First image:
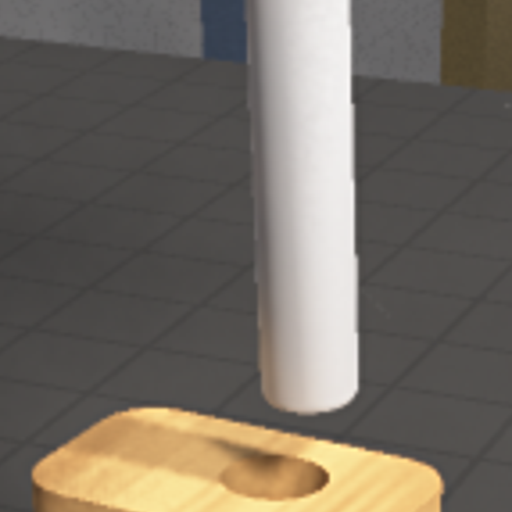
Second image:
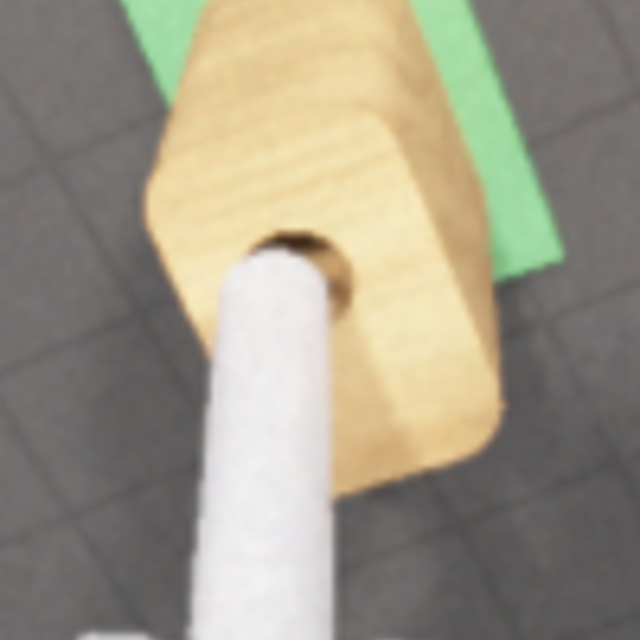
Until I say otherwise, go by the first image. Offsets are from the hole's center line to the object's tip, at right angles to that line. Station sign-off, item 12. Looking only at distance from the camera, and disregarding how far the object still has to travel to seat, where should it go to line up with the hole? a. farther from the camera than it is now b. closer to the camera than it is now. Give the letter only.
a

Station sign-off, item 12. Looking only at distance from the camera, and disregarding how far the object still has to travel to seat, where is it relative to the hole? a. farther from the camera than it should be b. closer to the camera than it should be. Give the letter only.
b

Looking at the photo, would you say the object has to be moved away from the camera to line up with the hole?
Yes

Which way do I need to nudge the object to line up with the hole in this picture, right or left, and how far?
Left, 3.7 mm

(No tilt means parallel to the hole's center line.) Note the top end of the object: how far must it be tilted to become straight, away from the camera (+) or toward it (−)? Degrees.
2°

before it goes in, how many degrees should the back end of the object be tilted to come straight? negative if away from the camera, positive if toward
-2°

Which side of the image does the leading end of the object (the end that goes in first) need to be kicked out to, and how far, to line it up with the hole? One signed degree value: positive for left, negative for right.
2°

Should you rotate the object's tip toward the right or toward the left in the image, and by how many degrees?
Toward the left, 2°

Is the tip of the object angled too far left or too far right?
Too far right
